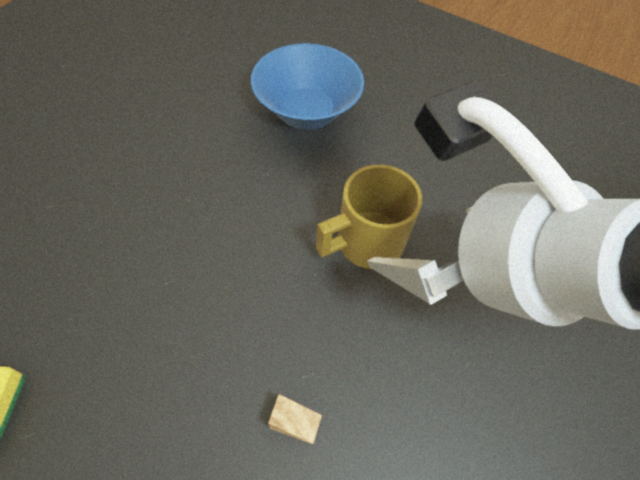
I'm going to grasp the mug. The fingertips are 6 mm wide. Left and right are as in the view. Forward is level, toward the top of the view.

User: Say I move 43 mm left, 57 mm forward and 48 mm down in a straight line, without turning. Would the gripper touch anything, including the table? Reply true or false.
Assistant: true
